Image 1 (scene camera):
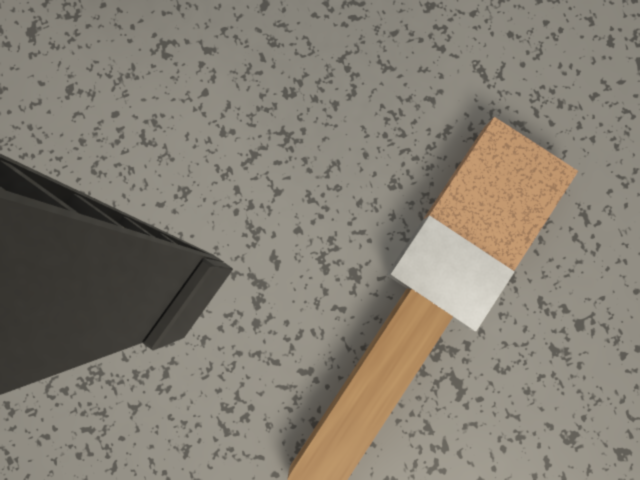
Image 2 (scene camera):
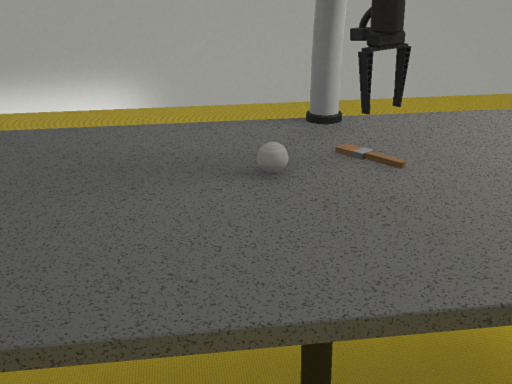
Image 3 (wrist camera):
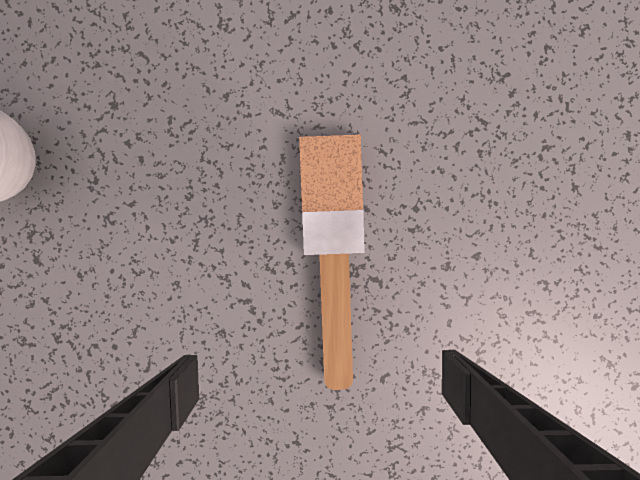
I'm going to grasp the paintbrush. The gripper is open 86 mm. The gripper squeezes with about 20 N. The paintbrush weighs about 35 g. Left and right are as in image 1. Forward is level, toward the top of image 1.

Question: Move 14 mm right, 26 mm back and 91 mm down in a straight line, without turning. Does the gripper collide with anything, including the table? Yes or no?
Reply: No
